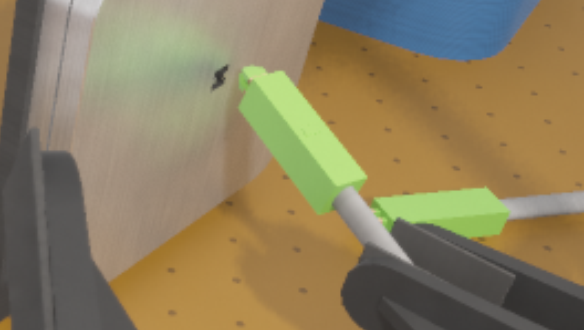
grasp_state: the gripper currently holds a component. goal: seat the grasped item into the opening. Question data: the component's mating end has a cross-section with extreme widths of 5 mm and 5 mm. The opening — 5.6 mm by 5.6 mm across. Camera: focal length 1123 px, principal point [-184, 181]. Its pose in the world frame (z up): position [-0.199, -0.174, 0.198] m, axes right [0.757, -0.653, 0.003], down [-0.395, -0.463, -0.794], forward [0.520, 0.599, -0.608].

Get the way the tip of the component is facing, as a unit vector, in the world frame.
[0.35, 0.90, 0.25]
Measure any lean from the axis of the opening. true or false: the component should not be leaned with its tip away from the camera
true
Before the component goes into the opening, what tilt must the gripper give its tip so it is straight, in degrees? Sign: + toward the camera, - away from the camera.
+10.0°
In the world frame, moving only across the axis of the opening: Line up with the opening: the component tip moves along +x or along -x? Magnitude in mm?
-x, 8 mm
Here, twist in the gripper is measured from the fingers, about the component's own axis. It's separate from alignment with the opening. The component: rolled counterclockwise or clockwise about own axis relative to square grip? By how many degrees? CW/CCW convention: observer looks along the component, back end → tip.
Hard to tell from this view: somewhere between 29.0° clockwise and 19.0° counterclockwise. A closer look or another angle would help.
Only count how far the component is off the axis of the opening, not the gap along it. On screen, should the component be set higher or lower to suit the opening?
lower
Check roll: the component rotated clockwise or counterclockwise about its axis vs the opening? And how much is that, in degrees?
Unclear from this view: probably between 33.0° clockwise and 16.0° counterclockwise. A closer look or another angle would help.
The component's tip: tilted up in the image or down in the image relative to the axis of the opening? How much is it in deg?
Up, 23.6°
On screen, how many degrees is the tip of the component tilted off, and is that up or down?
23.6°, up
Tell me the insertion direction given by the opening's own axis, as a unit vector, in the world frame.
[0.00, 1.00, 0.00]
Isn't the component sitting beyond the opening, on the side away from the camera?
Yes
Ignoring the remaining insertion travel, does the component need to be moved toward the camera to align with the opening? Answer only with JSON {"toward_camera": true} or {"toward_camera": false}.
{"toward_camera": true}
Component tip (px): [245, 70]
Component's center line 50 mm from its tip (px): [370, 233]
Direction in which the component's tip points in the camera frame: [-0.32, -0.76, 0.57]
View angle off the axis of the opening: 67.6°
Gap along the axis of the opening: 2 mm
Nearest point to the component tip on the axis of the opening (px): [227, 81]
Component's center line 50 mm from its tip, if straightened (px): [451, 164]
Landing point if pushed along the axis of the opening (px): [237, 67]
